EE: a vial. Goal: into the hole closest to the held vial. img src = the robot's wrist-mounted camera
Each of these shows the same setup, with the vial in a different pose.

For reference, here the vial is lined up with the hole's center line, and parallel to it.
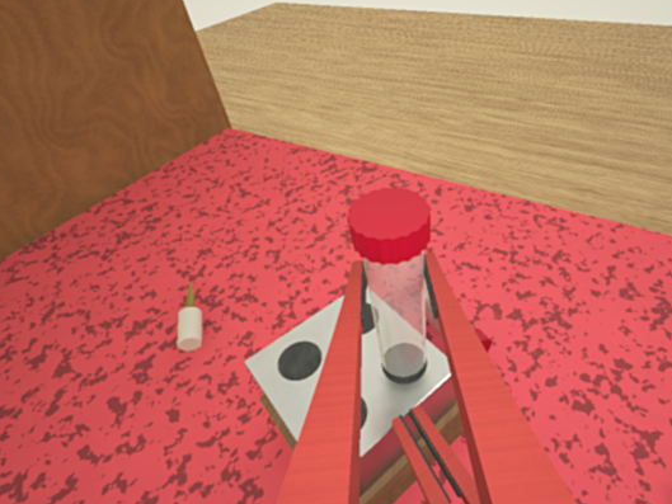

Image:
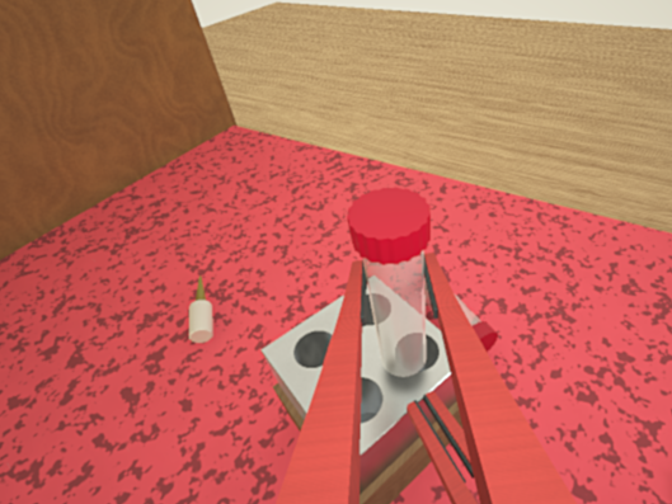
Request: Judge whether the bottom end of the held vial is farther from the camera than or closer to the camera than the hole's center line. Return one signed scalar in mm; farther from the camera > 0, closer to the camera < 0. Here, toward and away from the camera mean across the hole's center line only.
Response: -8.0
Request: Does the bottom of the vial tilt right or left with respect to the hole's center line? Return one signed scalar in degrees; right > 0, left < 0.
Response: 0.5
